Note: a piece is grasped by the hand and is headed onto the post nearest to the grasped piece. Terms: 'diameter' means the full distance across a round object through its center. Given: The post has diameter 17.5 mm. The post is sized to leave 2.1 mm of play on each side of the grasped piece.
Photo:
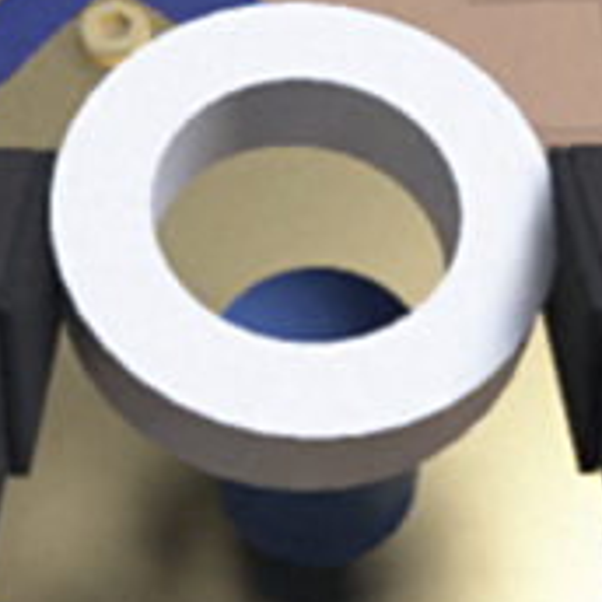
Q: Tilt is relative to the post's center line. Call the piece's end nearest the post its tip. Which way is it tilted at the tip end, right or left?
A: left
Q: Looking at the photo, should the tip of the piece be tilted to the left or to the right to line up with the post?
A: To the right.
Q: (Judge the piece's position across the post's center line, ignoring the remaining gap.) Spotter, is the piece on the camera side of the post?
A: No
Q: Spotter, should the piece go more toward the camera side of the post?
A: Yes
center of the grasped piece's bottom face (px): x=297, y=270
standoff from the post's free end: 11 mm
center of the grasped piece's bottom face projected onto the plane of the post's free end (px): x=298, y=342
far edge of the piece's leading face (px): x=298, y=75
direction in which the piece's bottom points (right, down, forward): [-0.06, 0.51, 0.86]
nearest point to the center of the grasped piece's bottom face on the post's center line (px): x=318, y=292
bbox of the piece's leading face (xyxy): [57, 75, 534, 491]
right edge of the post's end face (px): x=431, y=363
